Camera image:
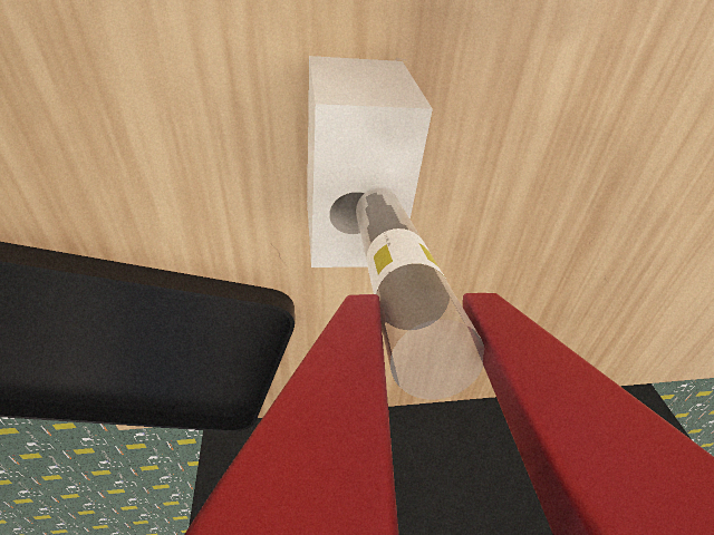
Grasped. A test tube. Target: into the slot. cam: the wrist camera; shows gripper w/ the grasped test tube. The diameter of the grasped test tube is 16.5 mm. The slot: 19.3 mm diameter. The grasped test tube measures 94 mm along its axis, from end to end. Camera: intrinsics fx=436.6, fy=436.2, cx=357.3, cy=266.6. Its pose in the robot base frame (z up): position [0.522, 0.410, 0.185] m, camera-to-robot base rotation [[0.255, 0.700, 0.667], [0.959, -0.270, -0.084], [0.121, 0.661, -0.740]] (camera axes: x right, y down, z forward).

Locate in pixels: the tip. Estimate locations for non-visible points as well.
(378, 209)
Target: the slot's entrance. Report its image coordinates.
(354, 214)
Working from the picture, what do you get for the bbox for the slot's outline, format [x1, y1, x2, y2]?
[329, 192, 379, 234]
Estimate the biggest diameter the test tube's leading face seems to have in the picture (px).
40 px
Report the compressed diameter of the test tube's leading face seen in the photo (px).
38 px
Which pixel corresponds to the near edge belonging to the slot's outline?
(349, 193)
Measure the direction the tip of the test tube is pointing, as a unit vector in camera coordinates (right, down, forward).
[-0.07, -0.40, 0.92]
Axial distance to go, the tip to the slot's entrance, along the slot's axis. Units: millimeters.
3.7 mm
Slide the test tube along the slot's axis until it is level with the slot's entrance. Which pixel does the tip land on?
(376, 204)
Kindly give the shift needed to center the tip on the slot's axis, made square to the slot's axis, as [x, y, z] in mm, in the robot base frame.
[1.5, -8.9, 0.0]
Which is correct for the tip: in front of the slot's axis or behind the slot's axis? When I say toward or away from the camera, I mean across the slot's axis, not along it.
In front
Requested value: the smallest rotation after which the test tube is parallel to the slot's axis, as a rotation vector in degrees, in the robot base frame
[2, 18, 0]
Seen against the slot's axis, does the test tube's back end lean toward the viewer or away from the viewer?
Toward
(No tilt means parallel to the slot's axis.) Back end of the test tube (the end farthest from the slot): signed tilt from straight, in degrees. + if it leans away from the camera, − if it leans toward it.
-19°
